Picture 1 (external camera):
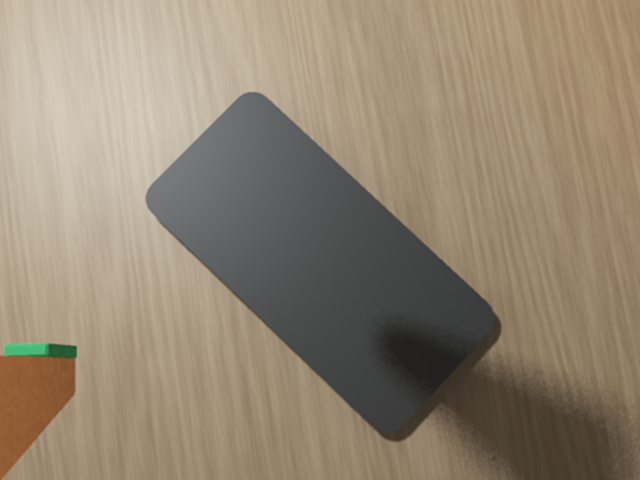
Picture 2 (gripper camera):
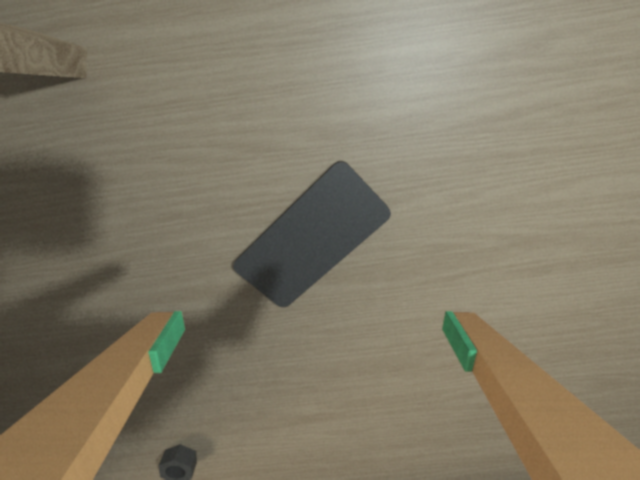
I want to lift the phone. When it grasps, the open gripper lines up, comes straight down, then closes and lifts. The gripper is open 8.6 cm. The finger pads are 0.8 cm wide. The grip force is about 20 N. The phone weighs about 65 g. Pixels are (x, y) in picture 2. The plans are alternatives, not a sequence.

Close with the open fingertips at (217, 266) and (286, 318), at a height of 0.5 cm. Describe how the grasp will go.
The fingers miss it, and close on air.

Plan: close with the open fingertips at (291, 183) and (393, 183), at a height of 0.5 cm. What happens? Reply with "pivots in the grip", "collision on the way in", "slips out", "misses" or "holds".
slips out

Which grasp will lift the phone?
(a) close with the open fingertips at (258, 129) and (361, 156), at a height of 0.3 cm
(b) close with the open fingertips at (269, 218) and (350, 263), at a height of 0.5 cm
(b)

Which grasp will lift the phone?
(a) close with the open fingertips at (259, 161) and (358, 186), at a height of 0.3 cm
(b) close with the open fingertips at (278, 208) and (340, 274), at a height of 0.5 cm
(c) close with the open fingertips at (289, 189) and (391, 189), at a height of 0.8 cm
(b)

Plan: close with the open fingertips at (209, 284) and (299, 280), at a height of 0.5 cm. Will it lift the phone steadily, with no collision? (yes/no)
no
